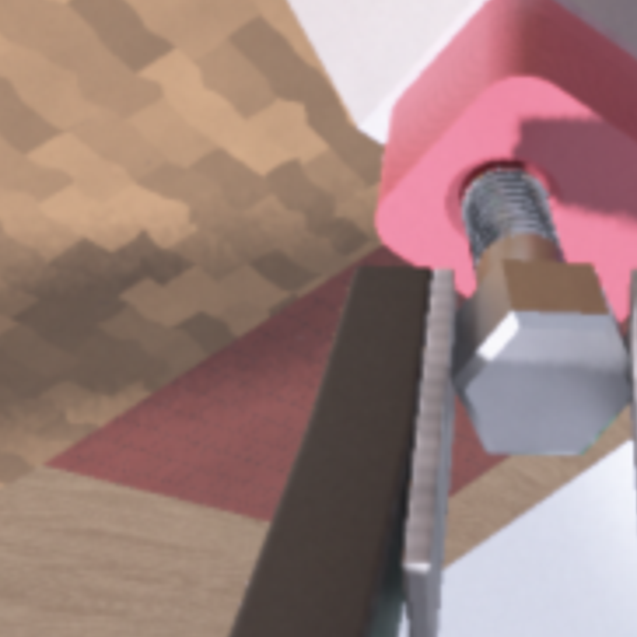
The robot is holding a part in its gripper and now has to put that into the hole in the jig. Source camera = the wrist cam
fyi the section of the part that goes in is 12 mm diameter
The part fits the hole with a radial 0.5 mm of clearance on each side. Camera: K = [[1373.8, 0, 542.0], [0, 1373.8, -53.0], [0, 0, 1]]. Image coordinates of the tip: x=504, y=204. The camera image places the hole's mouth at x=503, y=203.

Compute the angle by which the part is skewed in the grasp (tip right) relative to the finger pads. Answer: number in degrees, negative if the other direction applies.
-9
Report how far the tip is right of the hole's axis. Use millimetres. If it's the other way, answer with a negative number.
0
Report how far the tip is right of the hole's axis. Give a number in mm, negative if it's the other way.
0
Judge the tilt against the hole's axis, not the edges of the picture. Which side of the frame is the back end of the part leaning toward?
Right
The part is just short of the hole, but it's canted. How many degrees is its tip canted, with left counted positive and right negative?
+7°
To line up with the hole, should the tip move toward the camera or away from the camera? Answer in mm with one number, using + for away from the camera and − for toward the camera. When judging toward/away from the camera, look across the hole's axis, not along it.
7
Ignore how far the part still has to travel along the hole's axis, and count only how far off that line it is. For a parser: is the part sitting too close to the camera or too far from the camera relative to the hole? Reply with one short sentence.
It is too close to the camera.
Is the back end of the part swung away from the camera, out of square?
No
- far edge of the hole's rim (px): x=504, y=240
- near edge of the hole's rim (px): x=503, y=166
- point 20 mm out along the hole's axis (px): x=504, y=296
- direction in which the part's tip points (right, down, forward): [-0.15, -0.35, 0.93]
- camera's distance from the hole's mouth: 20.2 cm
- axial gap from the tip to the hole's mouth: 10 mm
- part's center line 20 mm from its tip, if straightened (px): x=505, y=303
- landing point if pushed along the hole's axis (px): x=504, y=161
